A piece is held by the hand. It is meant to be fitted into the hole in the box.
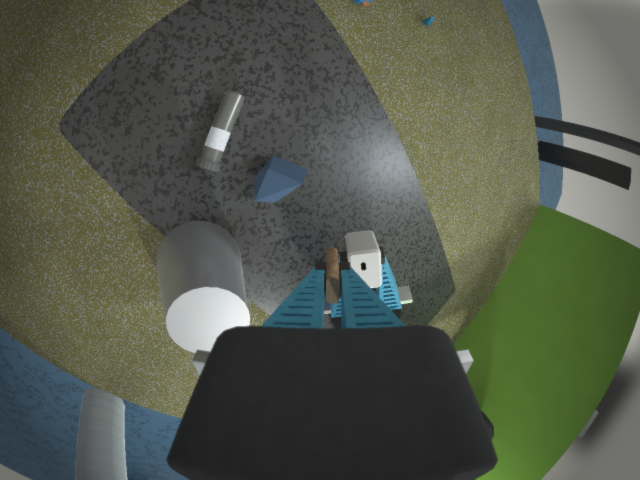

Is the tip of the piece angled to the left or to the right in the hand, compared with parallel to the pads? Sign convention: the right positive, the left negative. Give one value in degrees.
-0.5
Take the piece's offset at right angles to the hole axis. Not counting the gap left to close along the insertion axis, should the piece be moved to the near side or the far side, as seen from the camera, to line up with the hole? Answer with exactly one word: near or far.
far
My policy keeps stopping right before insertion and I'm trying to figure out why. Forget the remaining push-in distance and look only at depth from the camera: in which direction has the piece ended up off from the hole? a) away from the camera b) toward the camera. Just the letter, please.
b
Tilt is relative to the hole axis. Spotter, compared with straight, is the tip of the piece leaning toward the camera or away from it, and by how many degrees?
Away from the camera, 2.6°
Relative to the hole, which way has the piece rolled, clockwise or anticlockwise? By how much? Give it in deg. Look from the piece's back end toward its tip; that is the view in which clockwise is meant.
Hard to tell from this view: probably between 27.0° clockwise and 5.0° anticlockwise. A closer look or another angle would help.
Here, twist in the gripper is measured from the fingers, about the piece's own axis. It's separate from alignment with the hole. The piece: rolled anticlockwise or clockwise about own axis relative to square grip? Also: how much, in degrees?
Hard to tell from this view: somewhere between 25.0° clockwise and 7.0° anticlockwise. I'd look again from closer, or from another side.
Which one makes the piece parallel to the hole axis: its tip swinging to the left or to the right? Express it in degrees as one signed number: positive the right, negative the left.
0.9
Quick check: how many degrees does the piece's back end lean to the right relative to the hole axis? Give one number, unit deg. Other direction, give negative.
0.9
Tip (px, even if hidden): (331, 250)
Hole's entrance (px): (363, 266)
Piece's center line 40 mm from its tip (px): (332, 286)
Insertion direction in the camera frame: [0.04, -0.43, 0.90]
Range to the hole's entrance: 17.2 cm
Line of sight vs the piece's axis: 25.0°
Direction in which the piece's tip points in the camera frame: [0.03, -0.38, 0.92]
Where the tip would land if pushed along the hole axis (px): (331, 245)
